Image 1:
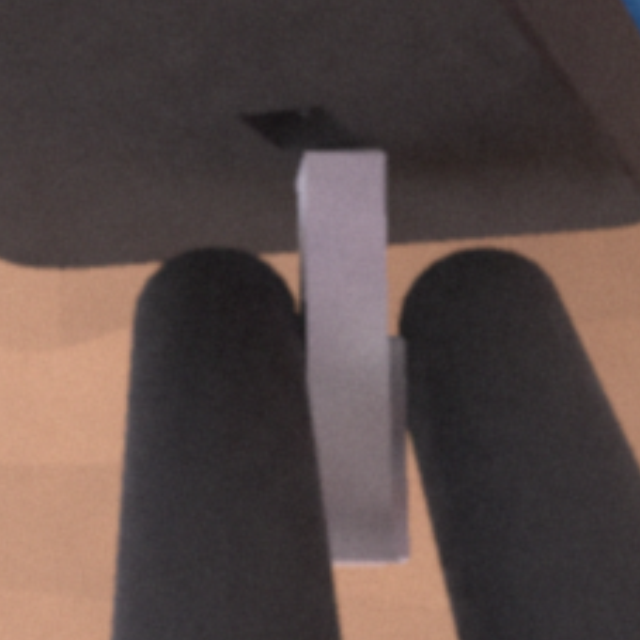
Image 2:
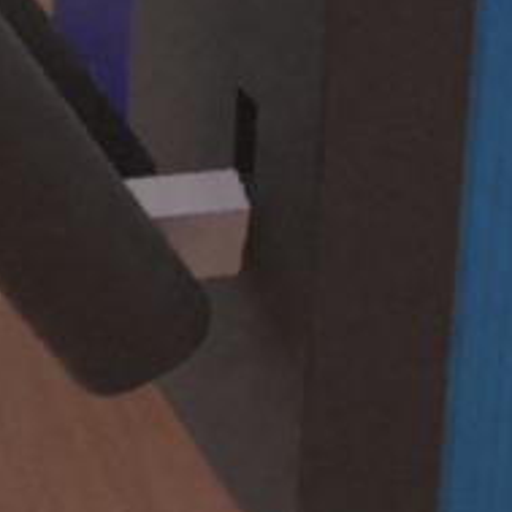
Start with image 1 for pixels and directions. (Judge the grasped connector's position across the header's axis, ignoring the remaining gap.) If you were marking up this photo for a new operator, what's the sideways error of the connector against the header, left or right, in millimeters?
Right, 2.7 mm
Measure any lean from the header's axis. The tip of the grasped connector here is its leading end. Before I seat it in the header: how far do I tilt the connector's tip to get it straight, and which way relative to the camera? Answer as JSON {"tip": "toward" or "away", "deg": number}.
{"tip": "away", "deg": 2}
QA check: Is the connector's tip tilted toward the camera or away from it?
The tip is tilted 2° toward the camera.
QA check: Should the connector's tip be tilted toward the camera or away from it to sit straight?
The tip should be tilted 2° away from the camera.
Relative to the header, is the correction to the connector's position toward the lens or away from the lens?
Toward the lens
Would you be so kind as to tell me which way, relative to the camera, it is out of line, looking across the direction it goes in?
Away from the camera
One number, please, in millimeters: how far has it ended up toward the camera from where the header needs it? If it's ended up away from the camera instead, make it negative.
-8.0 mm
